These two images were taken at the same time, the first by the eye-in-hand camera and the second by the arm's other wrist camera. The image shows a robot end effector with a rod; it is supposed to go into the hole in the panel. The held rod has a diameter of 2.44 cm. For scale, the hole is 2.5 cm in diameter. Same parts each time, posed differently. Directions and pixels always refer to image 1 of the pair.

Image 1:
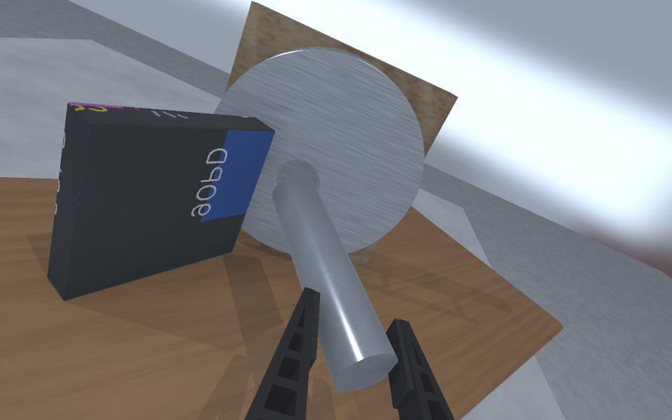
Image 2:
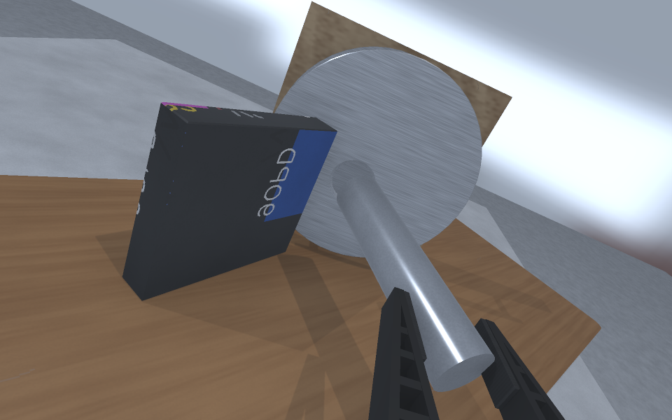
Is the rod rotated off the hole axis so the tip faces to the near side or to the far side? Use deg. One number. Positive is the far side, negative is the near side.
-10.7
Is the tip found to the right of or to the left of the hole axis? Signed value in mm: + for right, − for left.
0.4
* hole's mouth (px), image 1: (296, 182)
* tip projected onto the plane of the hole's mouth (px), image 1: (299, 174)
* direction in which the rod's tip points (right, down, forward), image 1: [-0.32, -0.64, 0.70]

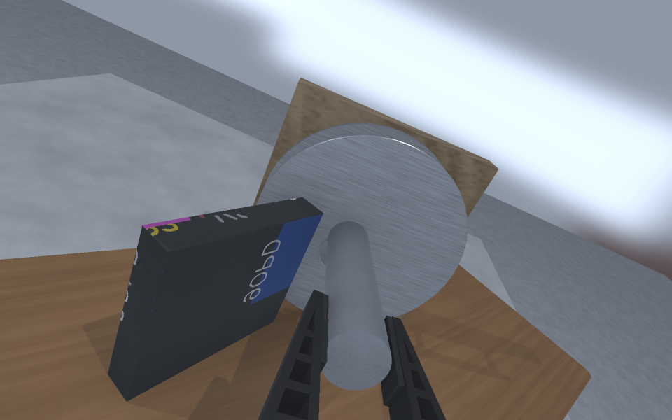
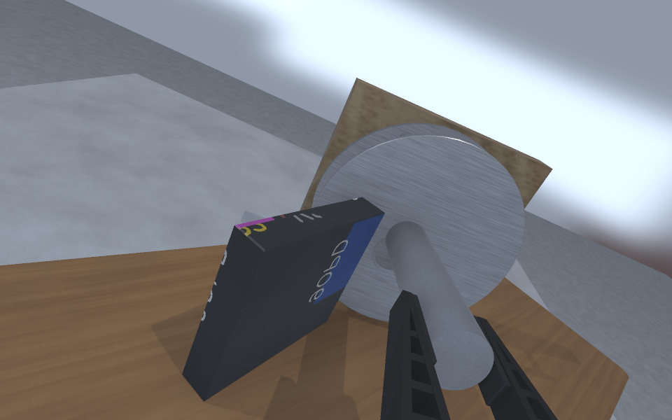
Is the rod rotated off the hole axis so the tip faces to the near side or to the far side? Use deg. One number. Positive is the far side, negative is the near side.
7.3
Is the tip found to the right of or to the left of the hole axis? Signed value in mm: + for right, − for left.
5.5
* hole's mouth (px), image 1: (339, 255)
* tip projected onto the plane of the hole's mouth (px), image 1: (347, 235)
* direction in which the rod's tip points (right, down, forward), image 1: [0.00, -0.32, 0.95]
